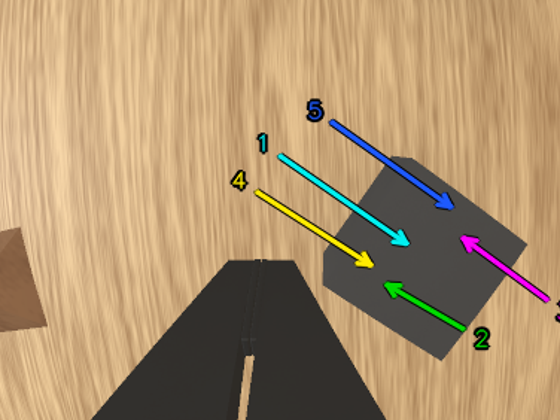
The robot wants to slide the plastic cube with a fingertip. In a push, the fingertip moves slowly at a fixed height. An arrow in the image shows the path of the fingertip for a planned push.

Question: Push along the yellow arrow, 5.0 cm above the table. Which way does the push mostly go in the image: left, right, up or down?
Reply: right

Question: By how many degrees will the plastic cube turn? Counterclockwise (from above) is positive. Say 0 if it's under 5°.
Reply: 20
